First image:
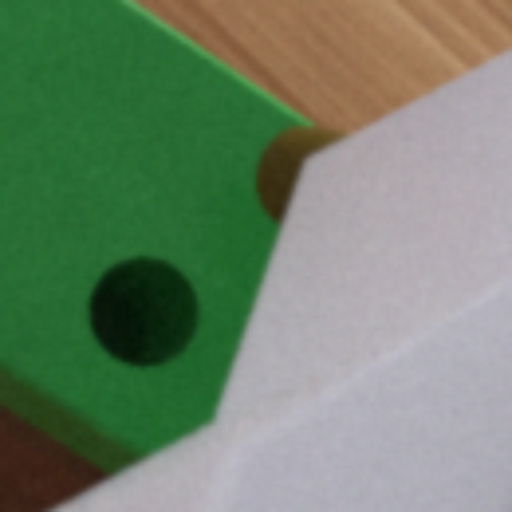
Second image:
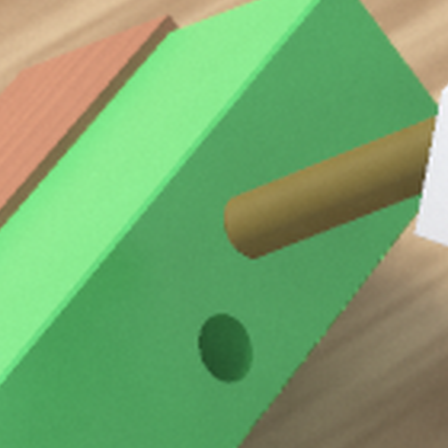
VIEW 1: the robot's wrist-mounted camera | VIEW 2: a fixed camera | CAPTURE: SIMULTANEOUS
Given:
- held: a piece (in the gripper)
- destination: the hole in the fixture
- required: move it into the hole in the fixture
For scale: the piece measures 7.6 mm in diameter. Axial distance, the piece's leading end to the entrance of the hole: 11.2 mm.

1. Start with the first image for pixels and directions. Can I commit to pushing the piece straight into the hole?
No. Swing the piece's rear end 12.8° to the left and 13.8° toward the top of the picture, pivoting on its leading end. Shift the piece 10 mm to the left and 9 mm toward the bottom of the picture. Then slide it straight in.
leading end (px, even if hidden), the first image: (299, 176)
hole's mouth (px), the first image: (144, 311)
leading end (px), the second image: (238, 230)
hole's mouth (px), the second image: (225, 348)
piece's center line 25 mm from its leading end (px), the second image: (417, 159)
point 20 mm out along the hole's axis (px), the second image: (337, 316)
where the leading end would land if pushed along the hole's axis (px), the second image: (176, 250)
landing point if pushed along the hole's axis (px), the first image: (268, 196)
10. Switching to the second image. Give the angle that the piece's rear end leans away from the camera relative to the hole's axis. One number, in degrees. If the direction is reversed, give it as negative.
18.6
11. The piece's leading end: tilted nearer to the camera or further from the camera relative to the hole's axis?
nearer
